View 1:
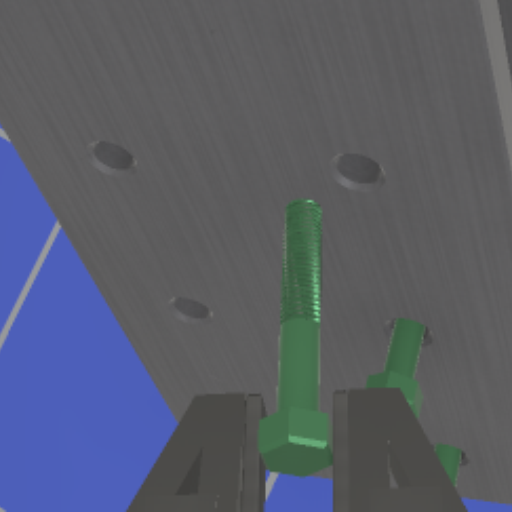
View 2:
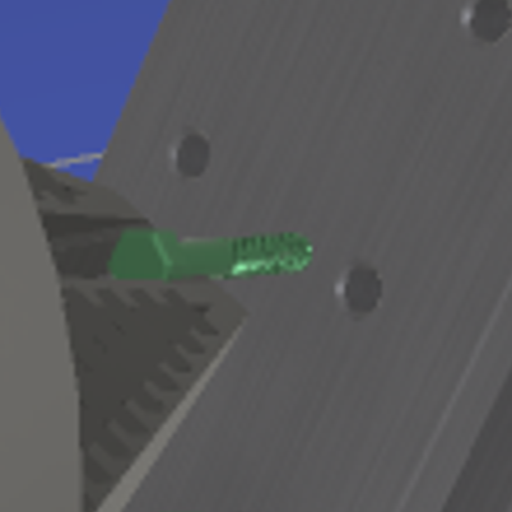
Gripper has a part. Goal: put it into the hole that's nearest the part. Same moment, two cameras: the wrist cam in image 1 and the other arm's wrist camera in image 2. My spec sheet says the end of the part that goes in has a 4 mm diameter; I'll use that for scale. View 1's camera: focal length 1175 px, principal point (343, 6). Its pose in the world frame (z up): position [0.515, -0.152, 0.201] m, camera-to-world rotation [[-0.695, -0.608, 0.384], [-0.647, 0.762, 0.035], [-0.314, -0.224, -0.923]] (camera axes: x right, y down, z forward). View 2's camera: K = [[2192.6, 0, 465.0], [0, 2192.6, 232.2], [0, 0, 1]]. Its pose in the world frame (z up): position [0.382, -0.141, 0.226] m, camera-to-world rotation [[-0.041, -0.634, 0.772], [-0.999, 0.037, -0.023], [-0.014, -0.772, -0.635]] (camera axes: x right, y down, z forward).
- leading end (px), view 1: (303, 209)
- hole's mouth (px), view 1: (357, 172)
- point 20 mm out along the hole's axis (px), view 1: (309, 331)
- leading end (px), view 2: (296, 252)
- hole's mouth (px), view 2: (359, 288)
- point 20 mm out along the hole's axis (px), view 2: (219, 273)
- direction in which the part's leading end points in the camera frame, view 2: [0.45, -0.03, 0.89]
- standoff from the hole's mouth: 6.5 mm
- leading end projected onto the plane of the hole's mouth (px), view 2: (340, 257)
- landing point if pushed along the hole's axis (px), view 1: (319, 162)
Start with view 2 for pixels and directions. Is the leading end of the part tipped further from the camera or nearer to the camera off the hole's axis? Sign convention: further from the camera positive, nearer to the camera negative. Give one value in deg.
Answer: +13
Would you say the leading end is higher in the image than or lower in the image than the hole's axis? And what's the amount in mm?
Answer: 3.0 mm higher
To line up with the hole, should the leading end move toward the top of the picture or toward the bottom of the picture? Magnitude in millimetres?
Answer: 3.0 mm down
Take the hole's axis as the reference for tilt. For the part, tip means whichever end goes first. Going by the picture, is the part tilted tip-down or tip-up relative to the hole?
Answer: tip-up
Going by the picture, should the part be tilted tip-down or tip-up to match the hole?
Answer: tip-down
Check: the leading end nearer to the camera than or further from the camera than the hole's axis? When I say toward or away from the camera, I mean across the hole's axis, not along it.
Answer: further
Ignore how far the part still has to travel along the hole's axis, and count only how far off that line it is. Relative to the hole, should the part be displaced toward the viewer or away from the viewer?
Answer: Toward the viewer
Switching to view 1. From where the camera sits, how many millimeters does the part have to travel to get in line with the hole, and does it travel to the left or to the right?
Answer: 4.3 mm, to the right
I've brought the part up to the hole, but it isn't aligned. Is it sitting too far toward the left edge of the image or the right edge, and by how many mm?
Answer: The left edge, 4.3 mm
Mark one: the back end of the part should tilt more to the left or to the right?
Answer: left
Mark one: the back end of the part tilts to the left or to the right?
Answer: right
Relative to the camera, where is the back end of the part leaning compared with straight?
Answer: Toward the camera
